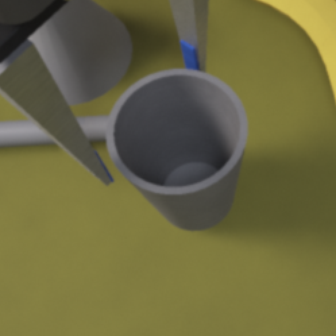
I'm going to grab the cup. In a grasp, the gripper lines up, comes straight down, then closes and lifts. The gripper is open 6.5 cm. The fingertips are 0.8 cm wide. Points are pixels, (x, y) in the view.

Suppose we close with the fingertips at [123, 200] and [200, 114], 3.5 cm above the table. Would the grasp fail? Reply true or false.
false
